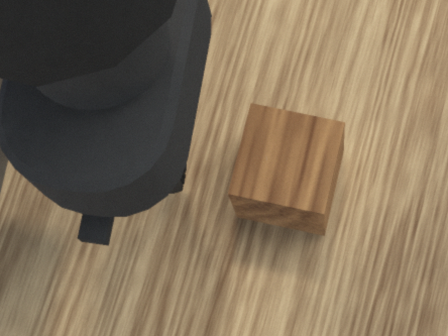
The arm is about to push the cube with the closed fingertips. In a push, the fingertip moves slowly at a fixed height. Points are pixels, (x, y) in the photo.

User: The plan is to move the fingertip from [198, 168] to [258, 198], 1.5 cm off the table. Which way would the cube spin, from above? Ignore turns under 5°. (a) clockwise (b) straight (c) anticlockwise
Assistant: c
